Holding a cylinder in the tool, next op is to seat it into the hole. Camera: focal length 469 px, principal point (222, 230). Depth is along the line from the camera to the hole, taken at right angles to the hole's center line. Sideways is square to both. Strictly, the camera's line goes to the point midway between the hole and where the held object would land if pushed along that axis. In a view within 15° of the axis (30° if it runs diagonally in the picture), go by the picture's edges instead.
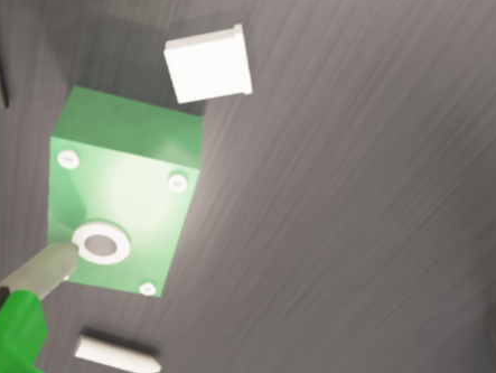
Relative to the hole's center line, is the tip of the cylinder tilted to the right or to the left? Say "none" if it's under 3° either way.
right
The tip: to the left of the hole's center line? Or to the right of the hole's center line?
left
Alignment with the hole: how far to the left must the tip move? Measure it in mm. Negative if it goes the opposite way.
-8
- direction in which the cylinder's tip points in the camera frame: [0.35, -0.47, 0.81]
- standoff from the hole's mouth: 3 mm
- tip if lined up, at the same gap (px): (99, 252)
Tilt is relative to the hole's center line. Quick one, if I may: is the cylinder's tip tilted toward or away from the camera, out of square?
Away
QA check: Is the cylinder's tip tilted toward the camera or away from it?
The tip is tilted 6.2° away from the camera.
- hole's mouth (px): (100, 245)
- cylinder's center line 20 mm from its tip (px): (34, 280)
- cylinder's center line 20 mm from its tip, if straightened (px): (60, 295)
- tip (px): (74, 247)
